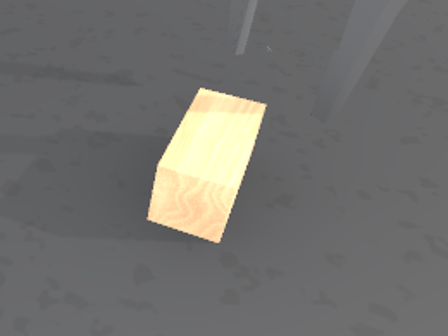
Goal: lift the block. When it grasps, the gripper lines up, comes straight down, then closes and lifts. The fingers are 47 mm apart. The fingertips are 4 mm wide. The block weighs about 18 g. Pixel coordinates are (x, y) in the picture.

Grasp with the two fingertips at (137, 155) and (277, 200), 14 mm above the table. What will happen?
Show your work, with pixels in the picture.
Way in: clear.
The fingers overlap it by 9 mm from their tips.
Width at the pads: 23 mm
Once gripped, the pads press on it head-on.
Weight: about 18 g
Center of mass: (208, 160), 14 mm horizontally from the middle of where it's gripped
The pads can hold that.
Answer: It's held firmly, and lifts cleanly.
